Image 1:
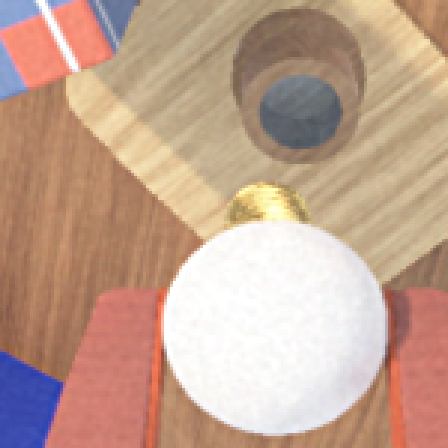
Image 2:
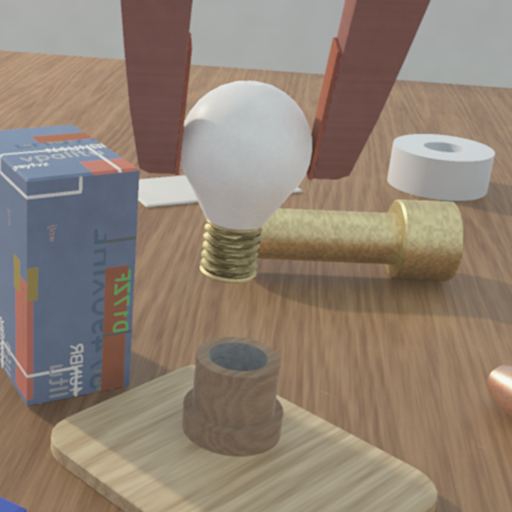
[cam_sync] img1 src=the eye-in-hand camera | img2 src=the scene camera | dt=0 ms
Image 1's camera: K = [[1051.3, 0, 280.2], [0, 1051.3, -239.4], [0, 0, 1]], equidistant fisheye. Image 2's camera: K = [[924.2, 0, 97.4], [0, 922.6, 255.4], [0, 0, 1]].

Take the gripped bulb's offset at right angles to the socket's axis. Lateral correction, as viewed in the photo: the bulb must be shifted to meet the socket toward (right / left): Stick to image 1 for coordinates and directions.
Right

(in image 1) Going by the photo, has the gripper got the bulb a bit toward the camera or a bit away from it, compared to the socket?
A bit away from the camera, 5.9 mm.

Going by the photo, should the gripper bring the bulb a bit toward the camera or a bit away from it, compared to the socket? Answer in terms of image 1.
A bit toward the camera, 5.9 mm.

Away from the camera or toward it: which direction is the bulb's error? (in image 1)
Away from the camera.

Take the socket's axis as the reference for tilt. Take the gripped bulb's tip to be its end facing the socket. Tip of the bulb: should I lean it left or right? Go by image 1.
Right.
